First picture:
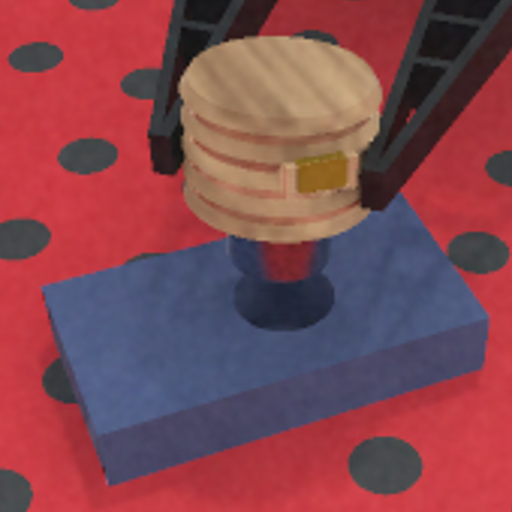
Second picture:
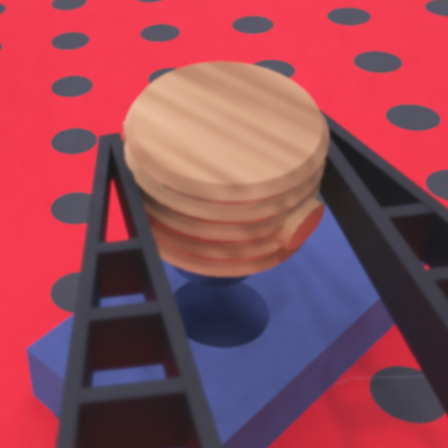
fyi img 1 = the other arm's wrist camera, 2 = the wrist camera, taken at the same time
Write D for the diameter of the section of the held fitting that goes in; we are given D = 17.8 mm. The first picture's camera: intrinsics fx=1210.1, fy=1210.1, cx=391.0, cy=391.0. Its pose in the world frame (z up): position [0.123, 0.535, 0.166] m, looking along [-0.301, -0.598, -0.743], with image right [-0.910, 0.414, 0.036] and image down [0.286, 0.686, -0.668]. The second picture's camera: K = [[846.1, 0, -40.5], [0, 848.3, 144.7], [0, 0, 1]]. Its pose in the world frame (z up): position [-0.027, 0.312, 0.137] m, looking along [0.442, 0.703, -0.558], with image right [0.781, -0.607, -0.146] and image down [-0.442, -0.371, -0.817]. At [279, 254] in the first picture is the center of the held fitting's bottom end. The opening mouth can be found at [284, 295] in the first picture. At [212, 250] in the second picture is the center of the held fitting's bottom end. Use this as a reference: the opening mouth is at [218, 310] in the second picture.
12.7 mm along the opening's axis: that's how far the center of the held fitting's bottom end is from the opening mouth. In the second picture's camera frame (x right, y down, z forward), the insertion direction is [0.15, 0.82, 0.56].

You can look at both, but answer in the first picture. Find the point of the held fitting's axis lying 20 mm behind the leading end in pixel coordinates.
[281, 150]
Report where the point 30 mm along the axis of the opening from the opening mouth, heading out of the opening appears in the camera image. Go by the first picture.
[278, 161]
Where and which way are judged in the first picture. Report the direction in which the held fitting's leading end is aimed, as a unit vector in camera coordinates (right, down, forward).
[-0.07, 0.77, 0.63]
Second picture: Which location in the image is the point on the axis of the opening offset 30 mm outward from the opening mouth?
[222, 186]
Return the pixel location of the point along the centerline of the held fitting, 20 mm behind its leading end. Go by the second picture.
[219, 175]
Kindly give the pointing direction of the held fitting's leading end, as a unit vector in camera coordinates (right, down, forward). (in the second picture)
[0.14, 0.72, 0.68]
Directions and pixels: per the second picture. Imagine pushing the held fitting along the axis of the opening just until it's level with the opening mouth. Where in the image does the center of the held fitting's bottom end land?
[211, 299]
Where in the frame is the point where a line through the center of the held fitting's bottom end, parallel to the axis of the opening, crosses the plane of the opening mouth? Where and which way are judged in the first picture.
[282, 308]
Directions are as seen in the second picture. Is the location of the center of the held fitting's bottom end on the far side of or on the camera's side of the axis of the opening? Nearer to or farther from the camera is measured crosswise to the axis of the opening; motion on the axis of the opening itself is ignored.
far side
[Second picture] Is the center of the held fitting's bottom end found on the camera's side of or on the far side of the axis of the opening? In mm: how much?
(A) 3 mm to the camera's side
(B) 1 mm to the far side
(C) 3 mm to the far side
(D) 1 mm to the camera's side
C
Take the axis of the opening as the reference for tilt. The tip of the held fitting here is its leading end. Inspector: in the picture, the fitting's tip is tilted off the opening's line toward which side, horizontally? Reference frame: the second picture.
Left
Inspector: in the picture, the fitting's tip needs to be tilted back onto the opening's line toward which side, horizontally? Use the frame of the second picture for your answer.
Right
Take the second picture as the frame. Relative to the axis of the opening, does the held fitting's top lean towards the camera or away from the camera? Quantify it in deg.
8.5° towards
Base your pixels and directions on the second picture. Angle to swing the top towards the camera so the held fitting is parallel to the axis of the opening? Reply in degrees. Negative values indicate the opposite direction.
-8.5
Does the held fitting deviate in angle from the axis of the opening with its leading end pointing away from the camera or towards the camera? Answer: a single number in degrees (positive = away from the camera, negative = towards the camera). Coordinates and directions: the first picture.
-8.5
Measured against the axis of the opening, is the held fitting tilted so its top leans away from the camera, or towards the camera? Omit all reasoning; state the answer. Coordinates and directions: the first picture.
away
